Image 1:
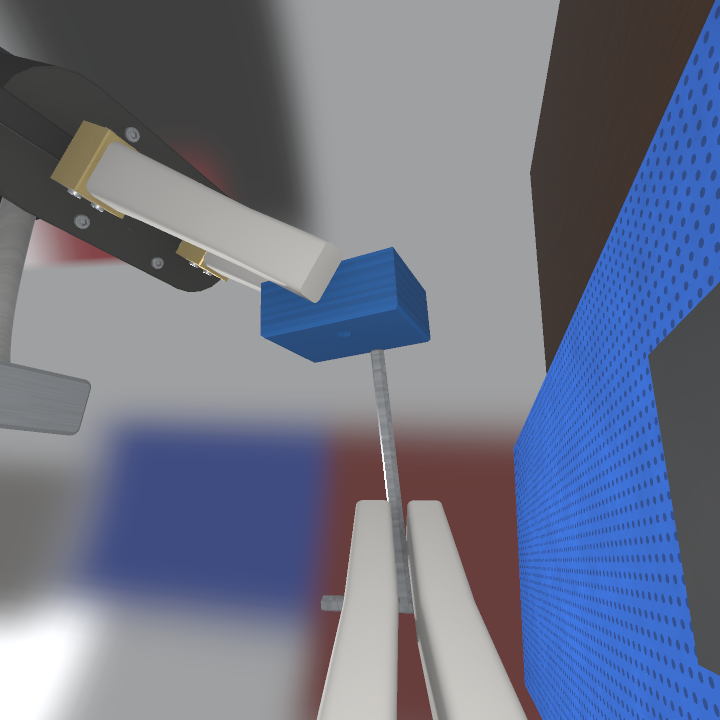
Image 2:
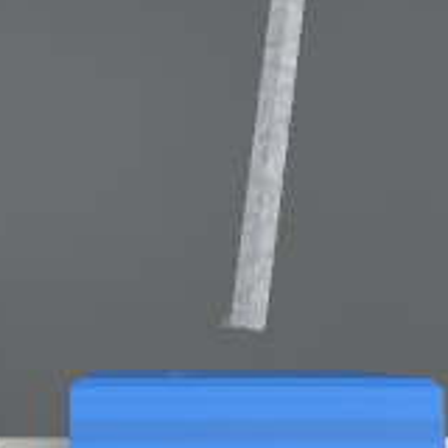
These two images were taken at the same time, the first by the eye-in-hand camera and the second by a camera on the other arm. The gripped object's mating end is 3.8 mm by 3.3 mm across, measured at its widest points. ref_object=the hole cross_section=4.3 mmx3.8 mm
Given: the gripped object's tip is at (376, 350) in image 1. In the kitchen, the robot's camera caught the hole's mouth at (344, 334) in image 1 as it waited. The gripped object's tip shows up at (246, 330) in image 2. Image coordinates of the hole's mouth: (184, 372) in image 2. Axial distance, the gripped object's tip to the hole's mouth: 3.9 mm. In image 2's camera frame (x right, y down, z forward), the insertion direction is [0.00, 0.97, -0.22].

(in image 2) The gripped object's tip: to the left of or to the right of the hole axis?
Right
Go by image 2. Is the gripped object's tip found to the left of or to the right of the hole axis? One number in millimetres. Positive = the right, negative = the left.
6.0
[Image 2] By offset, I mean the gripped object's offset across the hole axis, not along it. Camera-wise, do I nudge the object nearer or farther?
nearer
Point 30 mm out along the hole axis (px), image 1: (349, 448)
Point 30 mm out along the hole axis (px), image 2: (181, 54)
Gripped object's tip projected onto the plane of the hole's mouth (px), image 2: (247, 371)
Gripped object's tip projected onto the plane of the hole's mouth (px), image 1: (376, 336)
